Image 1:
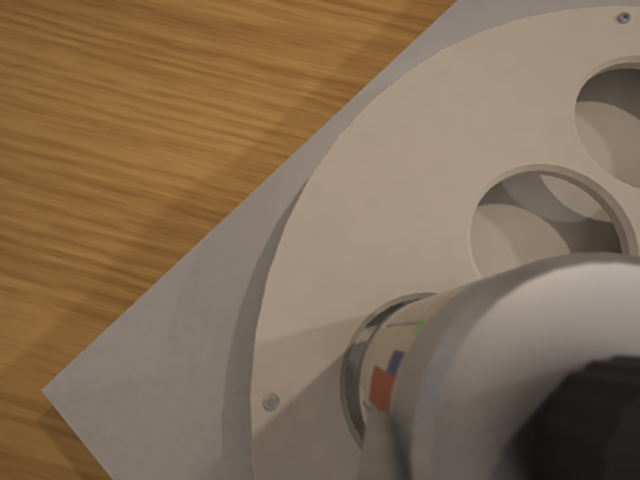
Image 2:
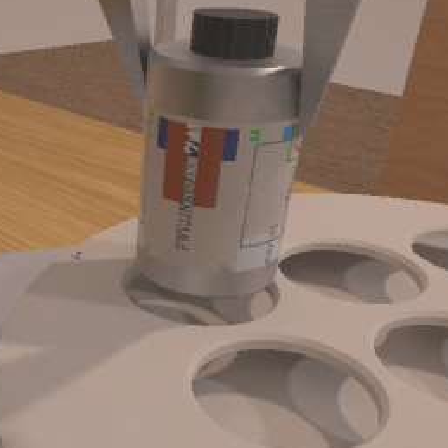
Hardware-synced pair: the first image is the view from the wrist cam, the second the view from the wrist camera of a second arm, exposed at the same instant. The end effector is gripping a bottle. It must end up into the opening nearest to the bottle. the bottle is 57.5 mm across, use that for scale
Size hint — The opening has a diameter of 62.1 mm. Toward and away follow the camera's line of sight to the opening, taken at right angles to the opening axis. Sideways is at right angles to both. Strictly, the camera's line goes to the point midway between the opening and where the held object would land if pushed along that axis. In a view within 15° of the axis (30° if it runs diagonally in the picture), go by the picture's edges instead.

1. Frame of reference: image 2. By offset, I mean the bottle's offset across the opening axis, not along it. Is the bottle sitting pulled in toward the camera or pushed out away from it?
Pushed out away from the camera, 1 mm.
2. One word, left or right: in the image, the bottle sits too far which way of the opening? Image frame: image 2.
right
